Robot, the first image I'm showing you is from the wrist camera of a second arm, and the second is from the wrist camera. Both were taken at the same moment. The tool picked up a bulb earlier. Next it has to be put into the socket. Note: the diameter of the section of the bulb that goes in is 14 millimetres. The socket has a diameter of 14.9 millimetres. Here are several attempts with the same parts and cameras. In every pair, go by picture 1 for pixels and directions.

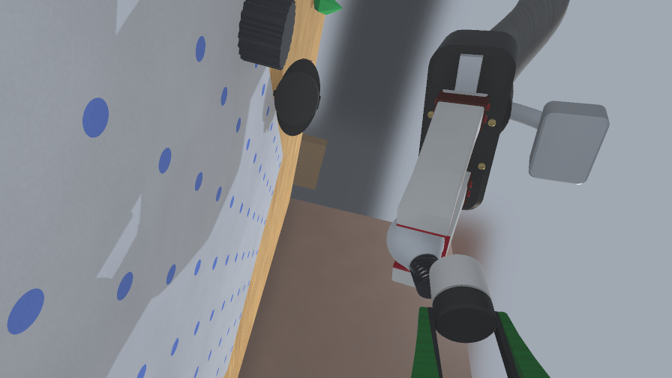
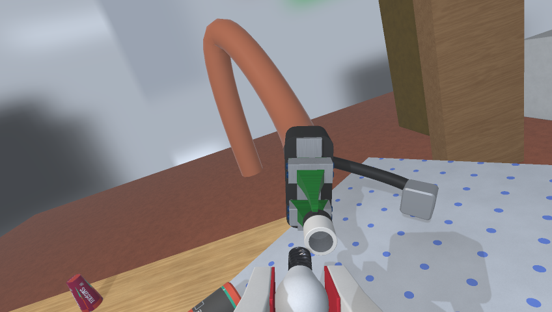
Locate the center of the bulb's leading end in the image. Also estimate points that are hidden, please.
(433, 288)
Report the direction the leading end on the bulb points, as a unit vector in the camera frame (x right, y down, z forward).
[0.06, 0.54, -0.84]

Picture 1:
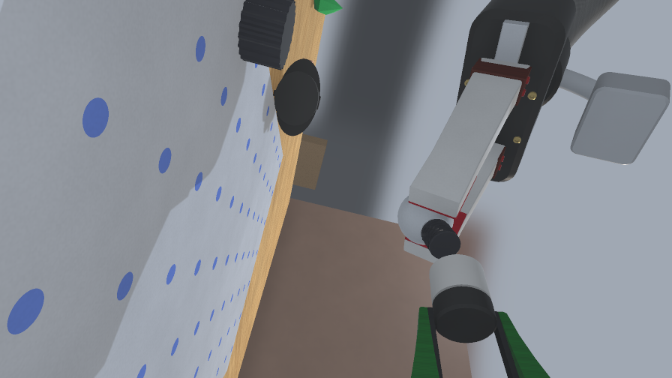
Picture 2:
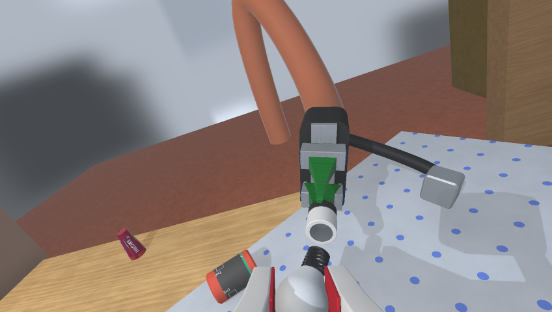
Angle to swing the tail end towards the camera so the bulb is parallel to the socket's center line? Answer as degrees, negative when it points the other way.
11
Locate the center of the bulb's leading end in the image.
(445, 246)
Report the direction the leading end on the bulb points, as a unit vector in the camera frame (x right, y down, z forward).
[0.04, 0.32, -0.95]

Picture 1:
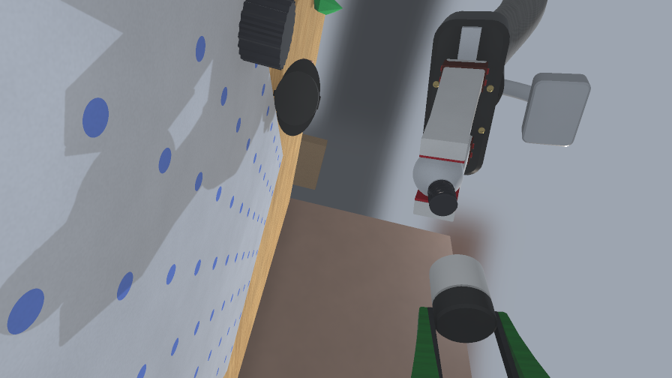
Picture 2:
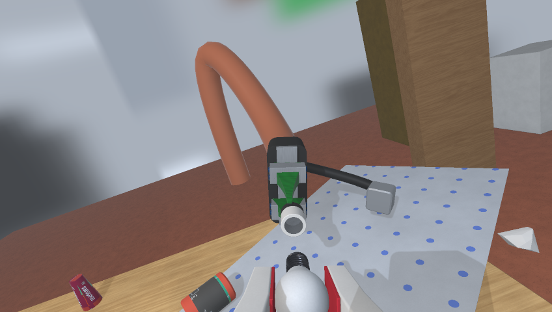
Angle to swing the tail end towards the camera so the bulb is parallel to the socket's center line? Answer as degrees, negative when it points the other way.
0
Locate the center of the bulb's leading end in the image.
(443, 205)
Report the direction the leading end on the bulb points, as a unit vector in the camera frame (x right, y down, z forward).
[-0.14, 0.55, -0.82]

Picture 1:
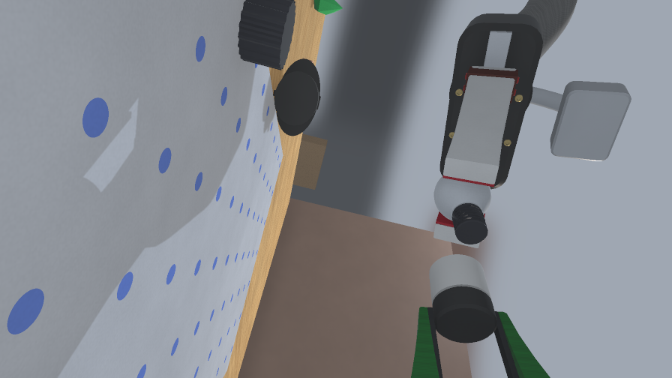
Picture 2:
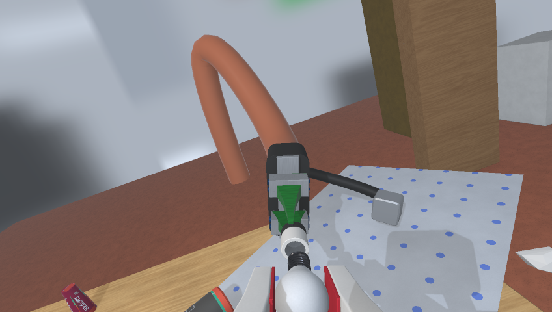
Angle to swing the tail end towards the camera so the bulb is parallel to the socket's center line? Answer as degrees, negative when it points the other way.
2
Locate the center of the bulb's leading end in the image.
(471, 233)
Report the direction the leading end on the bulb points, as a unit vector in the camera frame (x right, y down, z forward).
[-0.16, 0.52, -0.84]

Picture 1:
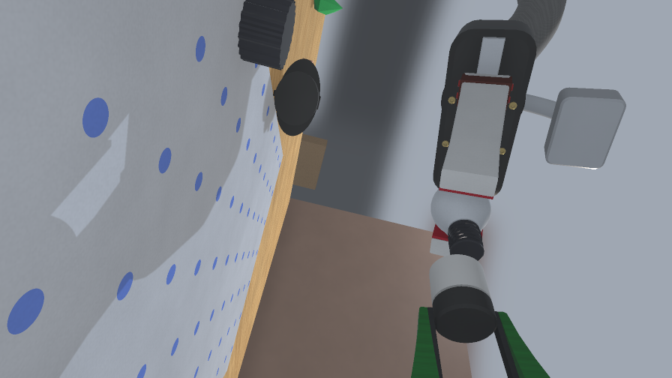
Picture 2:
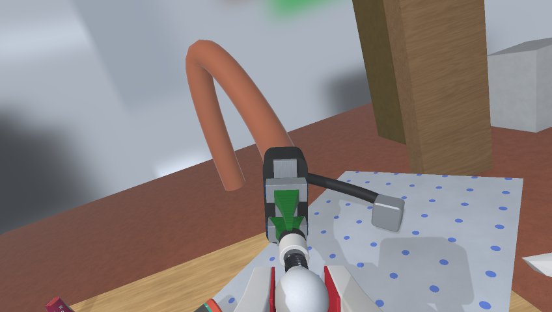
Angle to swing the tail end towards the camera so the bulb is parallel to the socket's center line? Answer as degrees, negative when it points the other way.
0
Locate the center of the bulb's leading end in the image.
(466, 252)
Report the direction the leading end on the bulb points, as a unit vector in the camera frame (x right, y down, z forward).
[-0.19, 0.56, -0.81]
